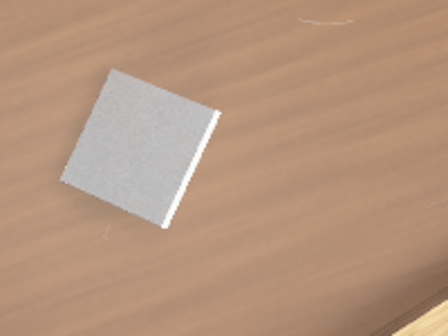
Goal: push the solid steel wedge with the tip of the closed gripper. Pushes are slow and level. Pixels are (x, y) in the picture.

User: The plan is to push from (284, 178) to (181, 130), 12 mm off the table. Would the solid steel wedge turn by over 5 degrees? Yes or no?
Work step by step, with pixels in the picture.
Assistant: In the picture, it goes mostly left.
The center of mass is at (151, 153).
The push's line passes above the center of mass.
Pushing left, above the center of mass, turns it counterclockwise.
Answer: Yes
